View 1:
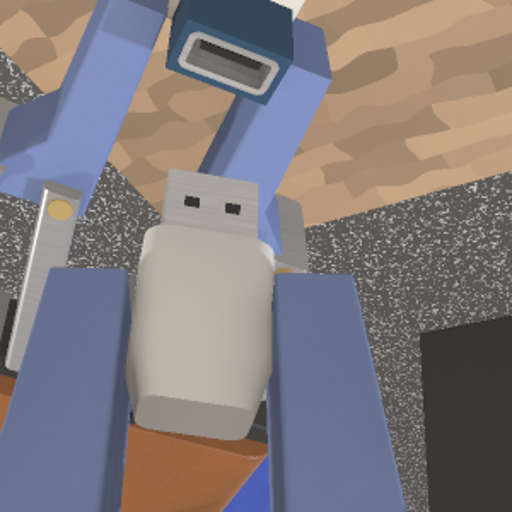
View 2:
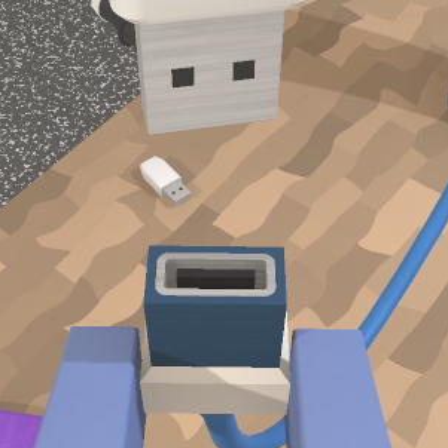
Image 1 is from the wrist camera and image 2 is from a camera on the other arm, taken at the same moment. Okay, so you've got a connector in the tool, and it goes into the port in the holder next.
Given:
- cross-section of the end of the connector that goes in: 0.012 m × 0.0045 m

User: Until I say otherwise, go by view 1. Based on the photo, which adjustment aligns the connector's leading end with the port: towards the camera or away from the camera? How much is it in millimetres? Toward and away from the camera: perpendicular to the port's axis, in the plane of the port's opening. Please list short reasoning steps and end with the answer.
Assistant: View 1: leading end at (211, 186), port at (228, 64)
View 2: leading end at (209, 113), port at (215, 274)
Let g be the gap along the axis, d the offset away from view 1's camera, and s the offset to the right in view 1
s ≈ -1.2 mm
In view 1 it looks 15.8 mm out along the axis: 0.6 g + 0.8 d + 0.01 s = 15.8
In view 2 it looks 14.9 mm out along the axis: 0.67 g - 0.7 d + 0.25 s = 14.9
Solving: g = 24.3 mm, d = 1.5 mm
Final answer: Towards, 1.5 mm
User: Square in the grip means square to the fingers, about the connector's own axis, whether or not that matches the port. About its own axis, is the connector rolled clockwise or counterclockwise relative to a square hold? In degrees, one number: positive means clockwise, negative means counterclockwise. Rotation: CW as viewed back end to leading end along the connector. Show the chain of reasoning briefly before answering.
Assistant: Across its leading end, its midline runs from (167, 178) to (255, 194)
Square in the fingers, that would run from (166, 184) to (256, 188)
So it's rolled about 10° clockwise
Final answer: +10
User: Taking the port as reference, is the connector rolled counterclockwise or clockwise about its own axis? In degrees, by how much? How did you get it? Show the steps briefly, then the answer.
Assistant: Across its leading end, its midline runs from (167, 178) to (255, 194)
Matched to the port, that would run from (169, 171) to (252, 200)
So it's rolled about 12° counterclockwise
Final answer: Counterclockwise, 12°
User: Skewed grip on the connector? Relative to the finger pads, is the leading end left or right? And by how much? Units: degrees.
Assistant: Right, 2°
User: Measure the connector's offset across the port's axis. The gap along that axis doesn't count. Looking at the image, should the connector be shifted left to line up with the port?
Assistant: No
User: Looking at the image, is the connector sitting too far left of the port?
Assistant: Yes
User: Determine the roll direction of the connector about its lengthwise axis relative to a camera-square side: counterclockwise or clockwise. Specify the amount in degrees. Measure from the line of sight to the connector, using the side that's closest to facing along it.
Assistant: Clockwise, 8°
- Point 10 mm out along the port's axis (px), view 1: (225, 107)
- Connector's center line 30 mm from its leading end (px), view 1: (197, 374)
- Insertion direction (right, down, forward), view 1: [0.06, -0.78, 0.62]
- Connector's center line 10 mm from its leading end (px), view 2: (208, 12)
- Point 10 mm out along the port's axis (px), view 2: (215, 213)
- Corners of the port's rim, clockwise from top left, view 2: (165, 259), (266, 260), (267, 289), (163, 288)
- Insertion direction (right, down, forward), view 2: [0.00, 0.59, 0.81]
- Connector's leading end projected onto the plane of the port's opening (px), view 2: (210, 285)
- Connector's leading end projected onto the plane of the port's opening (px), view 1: (220, 72)
